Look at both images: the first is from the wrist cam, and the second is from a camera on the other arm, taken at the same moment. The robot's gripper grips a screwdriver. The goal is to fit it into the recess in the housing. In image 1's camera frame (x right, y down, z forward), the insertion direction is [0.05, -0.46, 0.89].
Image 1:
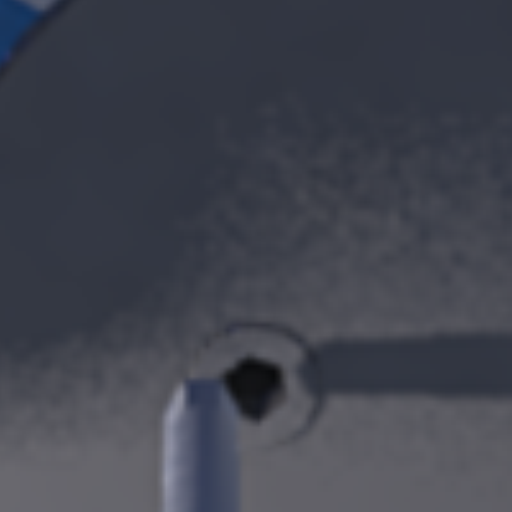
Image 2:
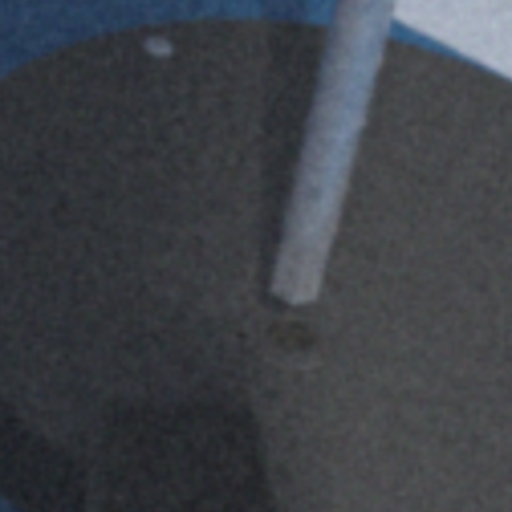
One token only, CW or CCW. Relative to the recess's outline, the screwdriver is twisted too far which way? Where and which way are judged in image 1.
CCW

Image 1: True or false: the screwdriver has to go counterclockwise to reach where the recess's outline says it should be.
False.

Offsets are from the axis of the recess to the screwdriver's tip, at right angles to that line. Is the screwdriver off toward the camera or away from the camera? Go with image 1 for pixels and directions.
toward the camera

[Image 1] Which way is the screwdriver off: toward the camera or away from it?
Toward the camera, 1.9 mm.

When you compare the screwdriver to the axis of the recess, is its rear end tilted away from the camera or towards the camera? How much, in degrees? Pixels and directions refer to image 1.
0 degrees

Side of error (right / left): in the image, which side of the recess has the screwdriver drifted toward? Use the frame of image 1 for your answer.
Left

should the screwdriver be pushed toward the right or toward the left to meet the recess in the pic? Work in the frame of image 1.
toward the right

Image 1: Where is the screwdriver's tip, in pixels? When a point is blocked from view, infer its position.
[202, 407]

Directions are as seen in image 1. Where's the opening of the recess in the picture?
[254, 388]

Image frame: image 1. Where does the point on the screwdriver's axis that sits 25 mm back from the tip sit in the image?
[202, 491]

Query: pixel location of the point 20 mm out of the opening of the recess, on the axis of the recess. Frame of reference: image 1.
[260, 448]

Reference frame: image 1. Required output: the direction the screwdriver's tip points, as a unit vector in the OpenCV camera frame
[0.06, -0.46, 0.89]

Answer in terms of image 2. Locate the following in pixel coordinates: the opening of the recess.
[291, 333]

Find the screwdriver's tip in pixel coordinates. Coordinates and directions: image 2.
[293, 289]

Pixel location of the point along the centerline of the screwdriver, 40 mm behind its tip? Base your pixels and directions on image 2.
[356, 40]

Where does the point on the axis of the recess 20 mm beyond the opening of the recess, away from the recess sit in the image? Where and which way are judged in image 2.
[319, 218]

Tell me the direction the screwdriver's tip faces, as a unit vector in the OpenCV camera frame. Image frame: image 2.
[-0.09, 0.79, 0.60]

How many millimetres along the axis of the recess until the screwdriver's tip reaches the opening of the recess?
11.8 mm

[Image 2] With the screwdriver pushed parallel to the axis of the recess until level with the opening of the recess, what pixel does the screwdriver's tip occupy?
[277, 357]

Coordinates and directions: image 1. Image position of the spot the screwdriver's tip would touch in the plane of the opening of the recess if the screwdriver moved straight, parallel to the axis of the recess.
[201, 374]
